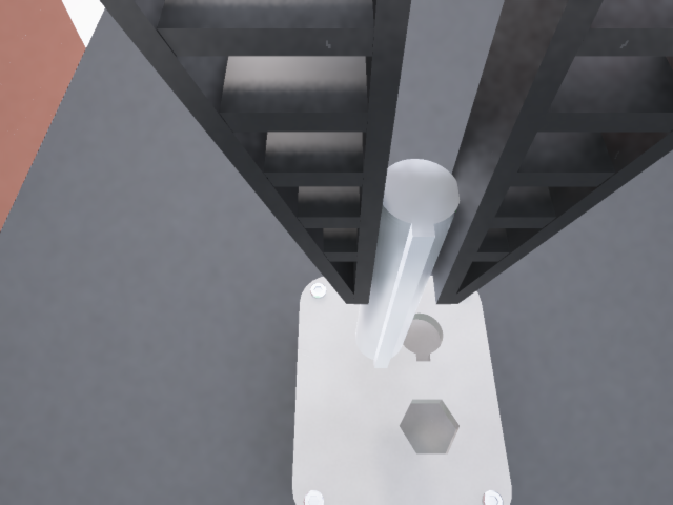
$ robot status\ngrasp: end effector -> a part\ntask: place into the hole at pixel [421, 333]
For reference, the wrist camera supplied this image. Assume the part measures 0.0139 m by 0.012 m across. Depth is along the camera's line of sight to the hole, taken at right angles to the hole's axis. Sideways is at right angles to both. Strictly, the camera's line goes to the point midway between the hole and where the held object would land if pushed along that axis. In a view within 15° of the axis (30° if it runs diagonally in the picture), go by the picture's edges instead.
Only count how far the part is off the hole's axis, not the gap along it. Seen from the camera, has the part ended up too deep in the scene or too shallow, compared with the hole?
Too shallow
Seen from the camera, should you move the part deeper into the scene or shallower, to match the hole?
Deeper
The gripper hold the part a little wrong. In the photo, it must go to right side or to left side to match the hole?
Right side
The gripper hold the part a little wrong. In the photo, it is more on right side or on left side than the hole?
Left side
